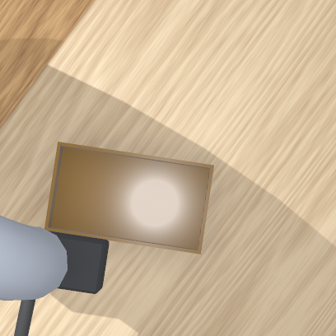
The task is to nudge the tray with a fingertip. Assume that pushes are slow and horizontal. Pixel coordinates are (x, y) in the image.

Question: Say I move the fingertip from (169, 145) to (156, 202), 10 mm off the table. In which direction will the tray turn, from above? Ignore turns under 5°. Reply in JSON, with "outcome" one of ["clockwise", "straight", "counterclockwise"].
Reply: {"outcome": "clockwise"}
